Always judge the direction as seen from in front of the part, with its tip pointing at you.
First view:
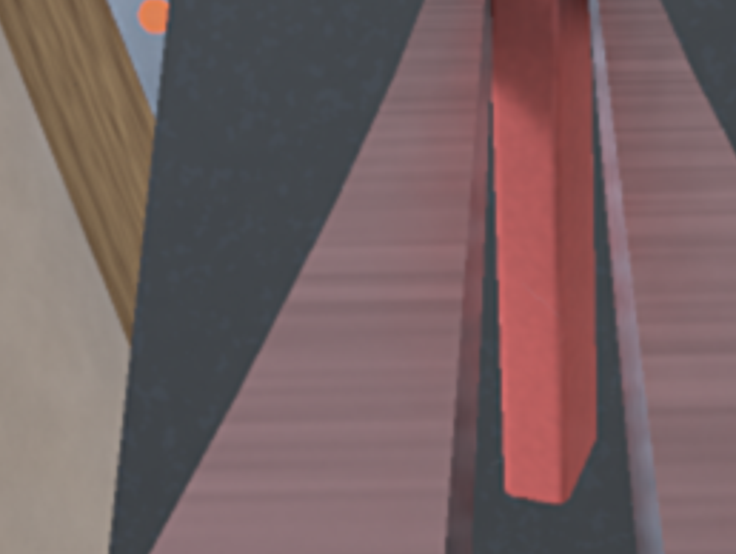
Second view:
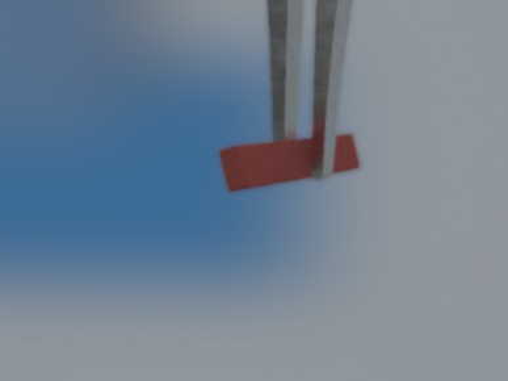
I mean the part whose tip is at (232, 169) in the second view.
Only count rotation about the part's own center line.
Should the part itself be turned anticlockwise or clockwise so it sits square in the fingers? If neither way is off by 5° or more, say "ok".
Clockwise

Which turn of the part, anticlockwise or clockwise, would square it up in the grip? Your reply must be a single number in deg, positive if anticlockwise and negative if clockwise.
-17

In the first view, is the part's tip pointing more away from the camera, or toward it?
Away
